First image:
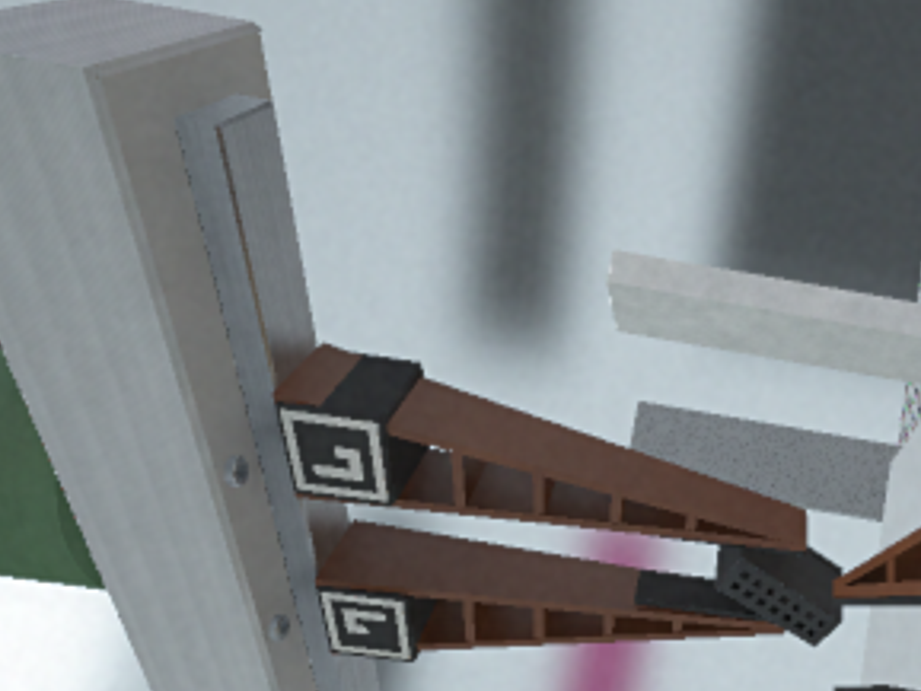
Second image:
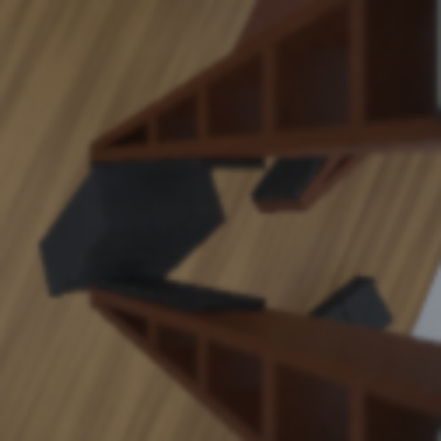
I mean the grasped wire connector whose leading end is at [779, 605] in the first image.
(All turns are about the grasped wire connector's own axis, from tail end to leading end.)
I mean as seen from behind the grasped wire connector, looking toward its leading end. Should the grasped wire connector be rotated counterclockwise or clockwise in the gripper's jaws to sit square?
clockwise
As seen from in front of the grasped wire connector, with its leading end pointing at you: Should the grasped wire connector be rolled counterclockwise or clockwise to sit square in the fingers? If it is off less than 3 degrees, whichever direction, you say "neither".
counterclockwise
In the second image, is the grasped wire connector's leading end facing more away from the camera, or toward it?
away
